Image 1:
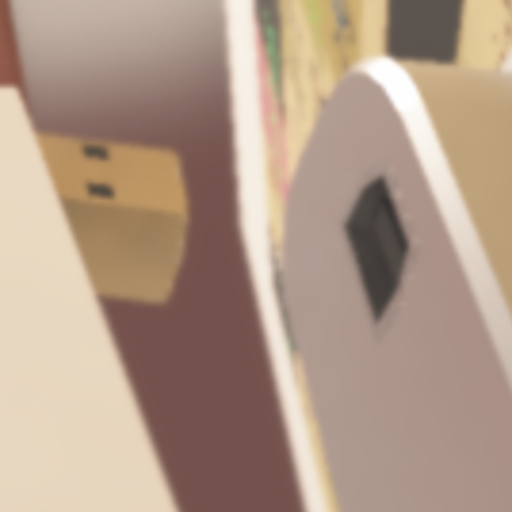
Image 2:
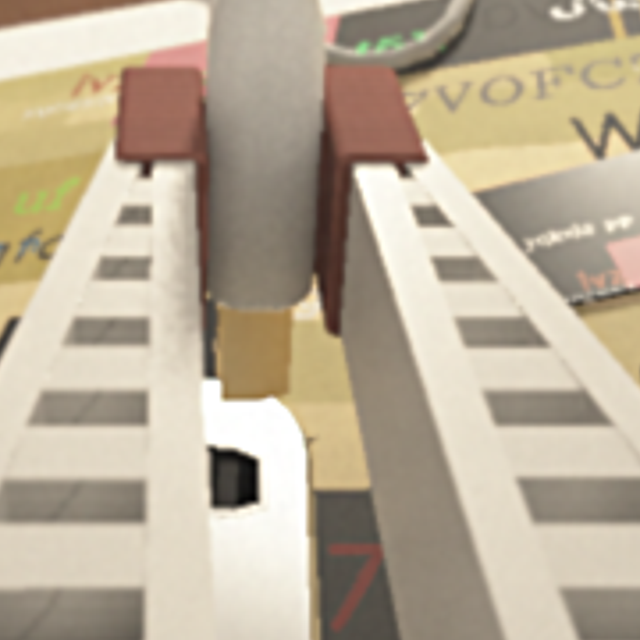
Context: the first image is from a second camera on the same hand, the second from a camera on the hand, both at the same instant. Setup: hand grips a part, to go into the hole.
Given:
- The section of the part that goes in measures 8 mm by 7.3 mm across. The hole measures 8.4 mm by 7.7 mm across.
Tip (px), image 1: [170, 220]
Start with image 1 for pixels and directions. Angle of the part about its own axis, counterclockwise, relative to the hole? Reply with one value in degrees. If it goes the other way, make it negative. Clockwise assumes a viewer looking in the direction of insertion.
+6
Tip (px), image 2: [251, 376]
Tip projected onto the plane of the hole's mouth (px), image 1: [395, 241]
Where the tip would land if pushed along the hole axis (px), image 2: [246, 491]
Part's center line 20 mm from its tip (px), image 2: [258, 208]
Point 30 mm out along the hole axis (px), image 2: [235, 250]
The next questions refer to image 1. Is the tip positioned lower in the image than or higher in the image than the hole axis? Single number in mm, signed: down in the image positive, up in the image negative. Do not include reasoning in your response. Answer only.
-0.1
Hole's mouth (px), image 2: [227, 477]
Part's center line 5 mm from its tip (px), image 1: [97, 210]
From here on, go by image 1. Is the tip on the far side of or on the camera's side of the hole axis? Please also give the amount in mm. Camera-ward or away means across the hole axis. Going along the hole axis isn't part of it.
2.7 mm to the camera's side
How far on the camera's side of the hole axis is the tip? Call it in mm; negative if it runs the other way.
+2.7
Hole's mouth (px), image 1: [378, 241]
